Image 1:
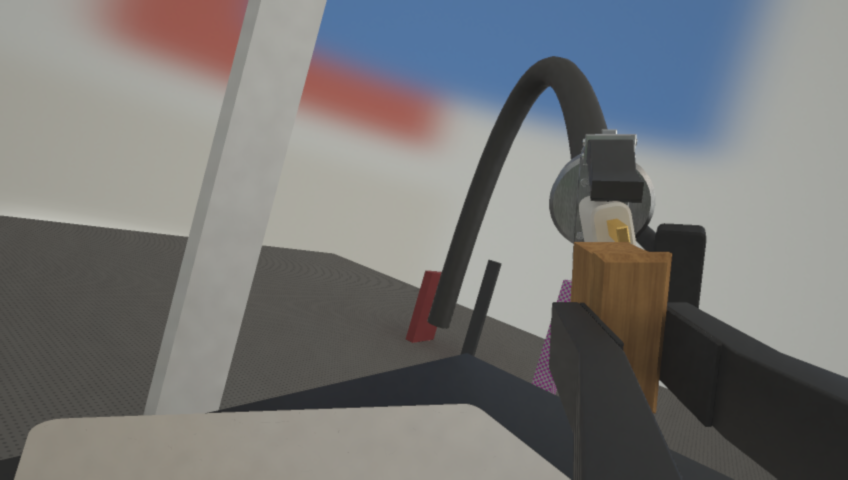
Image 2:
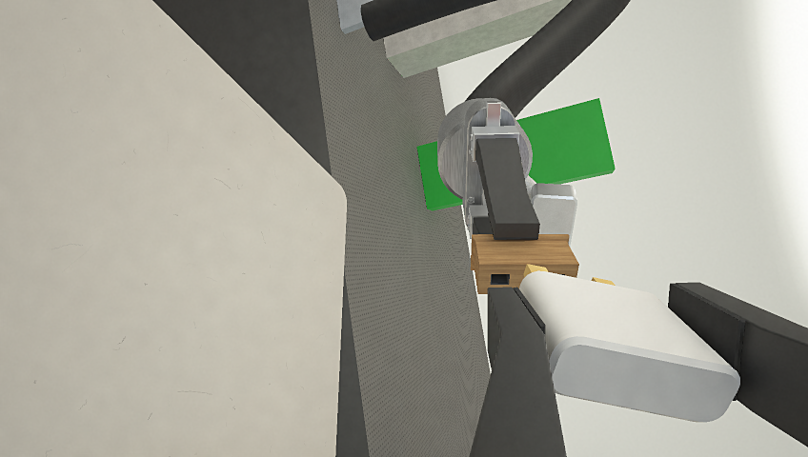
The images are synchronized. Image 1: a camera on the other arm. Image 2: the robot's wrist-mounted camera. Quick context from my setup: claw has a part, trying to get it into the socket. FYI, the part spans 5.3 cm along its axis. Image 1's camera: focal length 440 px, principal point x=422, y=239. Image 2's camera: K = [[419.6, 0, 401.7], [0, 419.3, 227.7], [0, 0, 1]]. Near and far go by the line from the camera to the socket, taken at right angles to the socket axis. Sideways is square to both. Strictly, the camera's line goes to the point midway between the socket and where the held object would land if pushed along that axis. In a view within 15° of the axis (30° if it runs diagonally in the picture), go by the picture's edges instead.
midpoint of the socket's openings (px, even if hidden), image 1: x=595, y=306
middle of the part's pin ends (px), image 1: x=628, y=265
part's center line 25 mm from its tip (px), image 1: x=613, y=249
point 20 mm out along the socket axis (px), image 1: x=575, y=286
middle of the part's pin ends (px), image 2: x=566, y=277
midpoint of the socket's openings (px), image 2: x=527, y=279
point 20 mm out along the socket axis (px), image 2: x=537, y=310
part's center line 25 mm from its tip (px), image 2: x=594, y=316
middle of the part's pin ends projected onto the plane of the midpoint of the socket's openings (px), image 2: x=546, y=235
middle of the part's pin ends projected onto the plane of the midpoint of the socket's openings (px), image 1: x=667, y=288

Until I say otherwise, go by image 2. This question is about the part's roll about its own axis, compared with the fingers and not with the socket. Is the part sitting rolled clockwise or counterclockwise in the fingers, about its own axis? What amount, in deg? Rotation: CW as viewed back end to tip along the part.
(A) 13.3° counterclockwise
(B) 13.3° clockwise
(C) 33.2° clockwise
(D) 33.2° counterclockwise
B

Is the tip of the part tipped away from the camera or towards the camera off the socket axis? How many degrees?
8.2° away

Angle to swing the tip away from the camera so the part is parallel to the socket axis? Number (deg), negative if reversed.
-8.2

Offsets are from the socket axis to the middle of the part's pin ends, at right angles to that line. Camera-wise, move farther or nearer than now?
Farther

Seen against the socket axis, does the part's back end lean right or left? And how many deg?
4.5° right

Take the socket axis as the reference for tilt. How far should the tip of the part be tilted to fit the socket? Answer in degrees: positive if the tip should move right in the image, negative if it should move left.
+4.5°

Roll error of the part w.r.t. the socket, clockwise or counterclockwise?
clockwise

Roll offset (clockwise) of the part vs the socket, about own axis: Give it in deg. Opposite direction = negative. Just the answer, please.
+12.8

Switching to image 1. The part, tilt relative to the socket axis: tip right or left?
left

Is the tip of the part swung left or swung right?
It's swung left.
